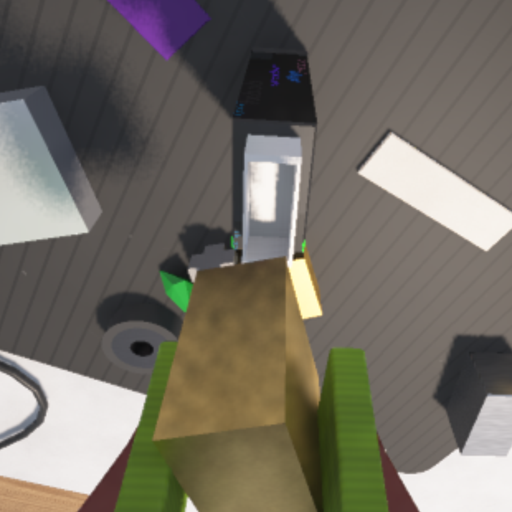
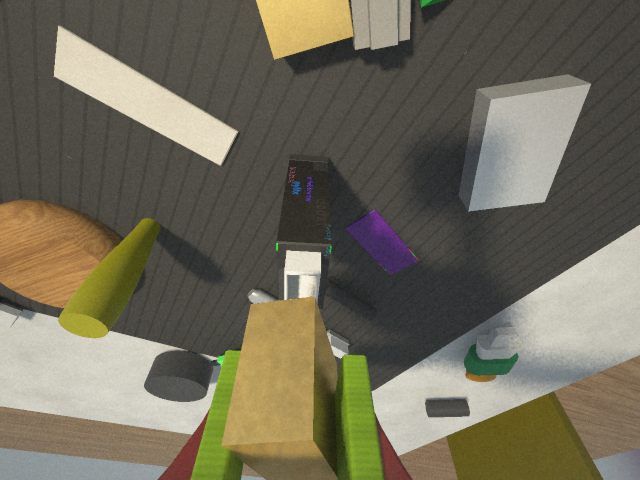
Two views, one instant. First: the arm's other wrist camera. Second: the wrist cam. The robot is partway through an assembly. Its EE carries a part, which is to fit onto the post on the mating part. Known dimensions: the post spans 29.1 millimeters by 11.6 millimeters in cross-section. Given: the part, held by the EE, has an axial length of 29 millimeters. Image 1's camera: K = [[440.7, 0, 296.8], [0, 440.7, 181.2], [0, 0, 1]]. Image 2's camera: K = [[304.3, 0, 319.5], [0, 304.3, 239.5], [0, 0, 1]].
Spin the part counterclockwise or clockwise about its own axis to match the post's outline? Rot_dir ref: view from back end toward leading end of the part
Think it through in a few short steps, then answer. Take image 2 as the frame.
Across its leading end, its midline runs from (271, 339) to (327, 333)
Matched to the post, that would run from (269, 335) to (327, 337)
So it's rolled about 15° counterclockwise
So: Clockwise
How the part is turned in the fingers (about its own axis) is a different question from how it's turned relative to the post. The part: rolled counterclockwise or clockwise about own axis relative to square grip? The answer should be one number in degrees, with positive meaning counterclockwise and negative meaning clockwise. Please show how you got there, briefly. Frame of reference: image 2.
Across its leading end, its midline runs from (271, 339) to (327, 333)
Square in the fingers, that would run from (269, 335) to (327, 337)
So it's rolled about 15° counterclockwise
So: 15
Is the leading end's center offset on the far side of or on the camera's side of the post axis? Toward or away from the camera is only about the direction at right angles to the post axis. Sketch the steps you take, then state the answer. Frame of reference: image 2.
Image 2: leading end at (298, 336), post at (300, 300)
Image 1: leading end at (263, 328), post at (269, 214)
Let g be the gap along the axis, d the offset away from image 2's camera, and s the offset to the right in image 2
s ≈ 0.0 mm
In image 2 it looks 9.8 mm out along the axis: 0.79 g + 0.61 d = 9.8
In image 1 it looks 21.5 mm out along the axis: 0.56 g - 0.83 d + 0.01 s = 21.5
Solving: g = 21.3 mm, d = -11.5 mm
So: Camera's side
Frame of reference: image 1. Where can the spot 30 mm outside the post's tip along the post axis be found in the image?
(263, 320)
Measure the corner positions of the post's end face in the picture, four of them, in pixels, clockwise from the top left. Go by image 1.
(244, 153), (301, 157), (291, 266), (242, 264)
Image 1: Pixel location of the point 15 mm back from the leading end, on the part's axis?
(258, 401)
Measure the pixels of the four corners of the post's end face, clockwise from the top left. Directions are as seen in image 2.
(284, 270), (320, 272), (314, 324), (284, 323)
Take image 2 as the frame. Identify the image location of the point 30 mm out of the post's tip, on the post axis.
(296, 387)
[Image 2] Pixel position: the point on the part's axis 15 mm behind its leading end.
(295, 393)
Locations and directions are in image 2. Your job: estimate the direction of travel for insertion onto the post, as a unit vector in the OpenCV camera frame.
[0.00, -0.66, 0.75]
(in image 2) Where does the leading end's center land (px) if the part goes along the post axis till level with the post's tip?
(302, 277)
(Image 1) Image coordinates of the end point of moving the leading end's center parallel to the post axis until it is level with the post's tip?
(267, 255)
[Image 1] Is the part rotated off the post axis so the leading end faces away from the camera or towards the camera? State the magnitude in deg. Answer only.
0°
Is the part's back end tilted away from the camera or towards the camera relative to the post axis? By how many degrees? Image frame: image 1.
0°
